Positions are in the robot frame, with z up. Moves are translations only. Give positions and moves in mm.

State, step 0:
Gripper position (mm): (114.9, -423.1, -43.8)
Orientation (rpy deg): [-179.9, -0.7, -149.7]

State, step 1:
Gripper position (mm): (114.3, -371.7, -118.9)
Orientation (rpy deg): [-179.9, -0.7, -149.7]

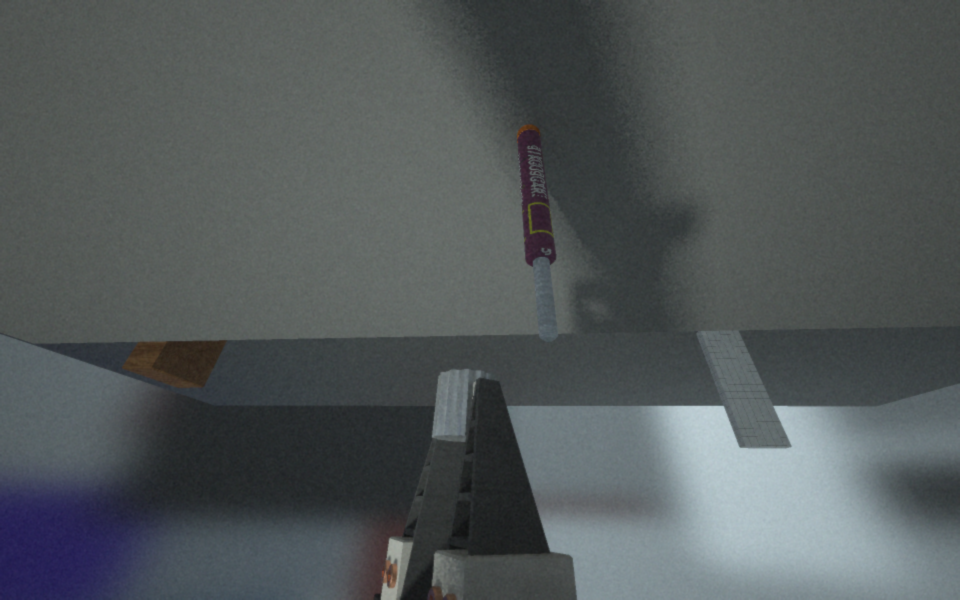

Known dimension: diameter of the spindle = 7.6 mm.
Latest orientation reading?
[-179.9, -0.7, -149.7]
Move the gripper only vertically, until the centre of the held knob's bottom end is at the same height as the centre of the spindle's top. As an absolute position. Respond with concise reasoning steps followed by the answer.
Now at (114.3, -371.7, -118.9)
Move by (0.0, 0.0, -17.4)
x: 114.3 + 0.0 = 114.3
y: -371.7 + 0.0 = -371.7
z: -118.9 - 17.4 = -136.3
Answer: (114.3, -371.7, -136.3)
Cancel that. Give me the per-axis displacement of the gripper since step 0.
(-0.6, 51.4, -75.1)
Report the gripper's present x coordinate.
114.3
